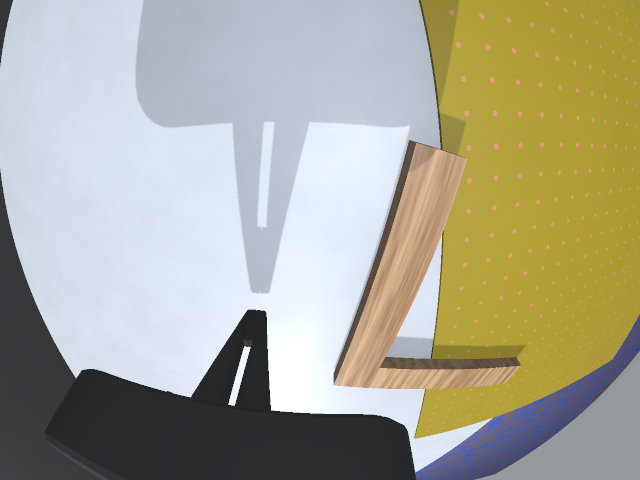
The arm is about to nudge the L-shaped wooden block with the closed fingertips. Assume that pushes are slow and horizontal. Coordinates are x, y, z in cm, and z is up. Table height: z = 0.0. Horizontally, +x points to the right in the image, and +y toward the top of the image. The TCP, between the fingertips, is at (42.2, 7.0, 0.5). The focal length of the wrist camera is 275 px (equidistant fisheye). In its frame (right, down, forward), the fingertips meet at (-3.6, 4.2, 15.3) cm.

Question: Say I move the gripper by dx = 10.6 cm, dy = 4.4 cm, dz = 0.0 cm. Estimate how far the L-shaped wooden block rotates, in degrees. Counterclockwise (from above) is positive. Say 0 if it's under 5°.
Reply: -24

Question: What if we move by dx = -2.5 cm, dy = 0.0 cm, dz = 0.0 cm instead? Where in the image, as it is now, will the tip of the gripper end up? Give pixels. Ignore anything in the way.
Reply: (217, 310)
